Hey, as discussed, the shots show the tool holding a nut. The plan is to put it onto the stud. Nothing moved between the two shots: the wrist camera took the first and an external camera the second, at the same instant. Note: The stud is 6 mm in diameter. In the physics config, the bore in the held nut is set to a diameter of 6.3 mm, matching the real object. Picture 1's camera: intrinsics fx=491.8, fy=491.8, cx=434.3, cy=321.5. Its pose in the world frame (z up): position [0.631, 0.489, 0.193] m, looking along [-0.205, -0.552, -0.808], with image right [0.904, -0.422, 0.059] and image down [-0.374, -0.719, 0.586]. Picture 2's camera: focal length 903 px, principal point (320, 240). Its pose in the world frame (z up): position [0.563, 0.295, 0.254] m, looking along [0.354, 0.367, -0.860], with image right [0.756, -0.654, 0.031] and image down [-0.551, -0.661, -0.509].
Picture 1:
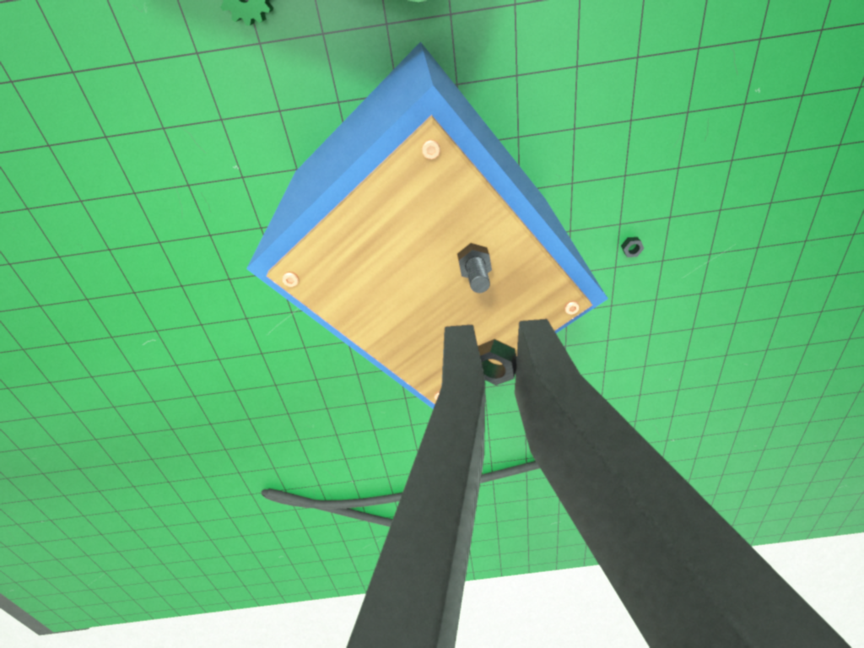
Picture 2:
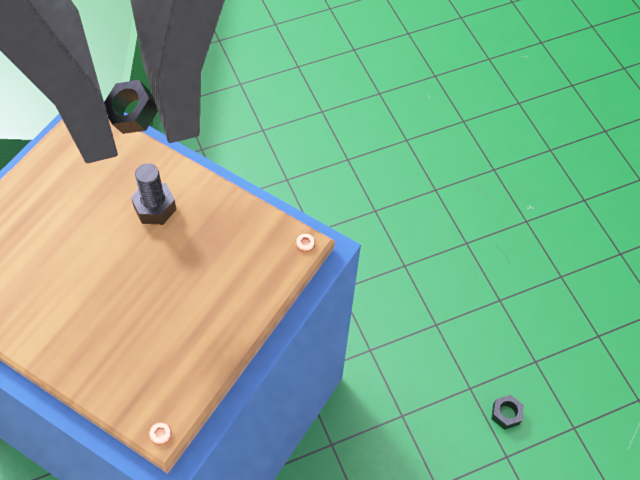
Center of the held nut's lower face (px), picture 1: (497, 354)
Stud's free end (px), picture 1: (480, 285)
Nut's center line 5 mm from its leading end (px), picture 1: (493, 368)
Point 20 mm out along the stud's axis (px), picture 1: (490, 326)
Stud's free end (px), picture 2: (146, 172)
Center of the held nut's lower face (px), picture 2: (137, 112)
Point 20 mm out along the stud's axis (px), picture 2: (134, 121)
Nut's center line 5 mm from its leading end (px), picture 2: (125, 102)
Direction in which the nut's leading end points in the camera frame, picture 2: [0.31, 0.32, 0.90]
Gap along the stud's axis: 27.0 mm
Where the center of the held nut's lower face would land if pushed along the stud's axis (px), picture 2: (153, 183)
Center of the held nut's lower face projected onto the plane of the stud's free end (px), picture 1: (482, 295)
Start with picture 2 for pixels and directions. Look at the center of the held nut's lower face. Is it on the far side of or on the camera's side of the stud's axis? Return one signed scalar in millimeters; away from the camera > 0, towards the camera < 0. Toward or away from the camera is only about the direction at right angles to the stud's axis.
-3.6
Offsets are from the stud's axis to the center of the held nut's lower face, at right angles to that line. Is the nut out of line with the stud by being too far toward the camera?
Yes
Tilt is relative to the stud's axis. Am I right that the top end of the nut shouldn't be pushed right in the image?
No
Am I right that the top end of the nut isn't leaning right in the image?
Yes
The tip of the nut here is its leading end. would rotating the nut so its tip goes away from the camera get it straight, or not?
no
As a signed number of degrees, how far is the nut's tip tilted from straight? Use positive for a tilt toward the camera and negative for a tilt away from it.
-4.8°
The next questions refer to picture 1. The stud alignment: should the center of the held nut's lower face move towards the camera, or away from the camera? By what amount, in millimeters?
Towards, 3.7 mm
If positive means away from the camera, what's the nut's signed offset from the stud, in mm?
+3.7 mm
